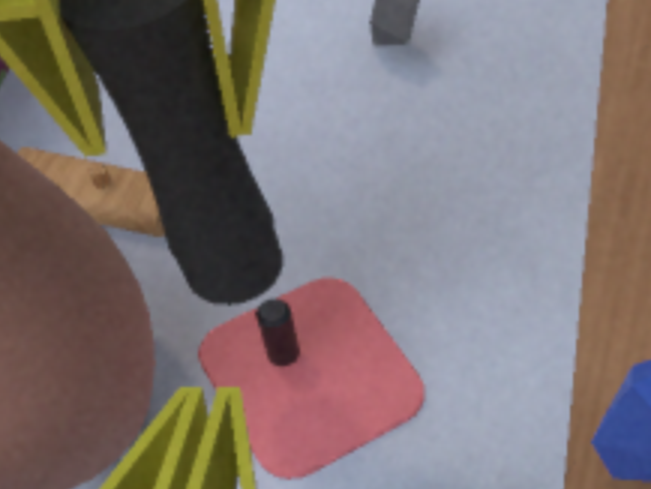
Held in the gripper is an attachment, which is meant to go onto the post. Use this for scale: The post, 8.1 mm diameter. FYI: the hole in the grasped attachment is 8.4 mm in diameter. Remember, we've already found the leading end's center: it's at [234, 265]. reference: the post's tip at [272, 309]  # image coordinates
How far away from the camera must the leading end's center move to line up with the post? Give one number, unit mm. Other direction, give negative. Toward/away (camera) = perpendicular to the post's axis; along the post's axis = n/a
4.5

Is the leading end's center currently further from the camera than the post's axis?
no

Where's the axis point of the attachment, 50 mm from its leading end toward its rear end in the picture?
[156, 62]

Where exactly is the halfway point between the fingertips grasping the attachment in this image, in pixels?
[164, 112]

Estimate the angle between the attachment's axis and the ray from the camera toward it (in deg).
41°

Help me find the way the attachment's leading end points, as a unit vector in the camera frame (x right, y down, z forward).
[0.03, 0.48, 0.88]

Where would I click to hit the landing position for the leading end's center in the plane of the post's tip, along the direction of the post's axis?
[253, 331]
